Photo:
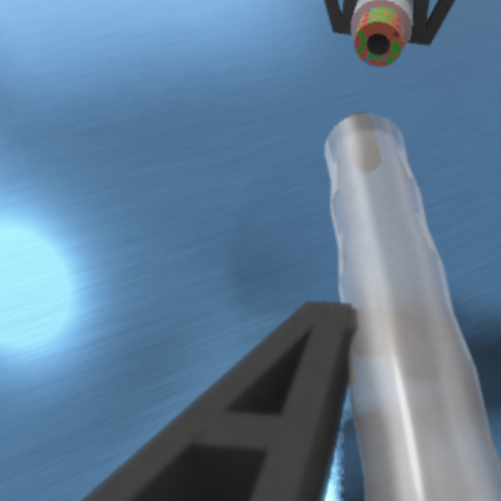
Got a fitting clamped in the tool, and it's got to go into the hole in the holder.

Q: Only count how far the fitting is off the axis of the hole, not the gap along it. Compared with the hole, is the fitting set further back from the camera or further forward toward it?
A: Further back
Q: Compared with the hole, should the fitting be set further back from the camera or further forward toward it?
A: Further forward
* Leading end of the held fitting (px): (359, 122)
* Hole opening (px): (378, 44)
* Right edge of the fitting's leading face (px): (371, 123)
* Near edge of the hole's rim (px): (380, 34)
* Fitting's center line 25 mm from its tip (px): (381, 226)
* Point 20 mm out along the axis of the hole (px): (369, 90)
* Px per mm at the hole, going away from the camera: 5.2
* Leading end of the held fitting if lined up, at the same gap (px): (365, 114)
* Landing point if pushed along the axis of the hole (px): (374, 50)
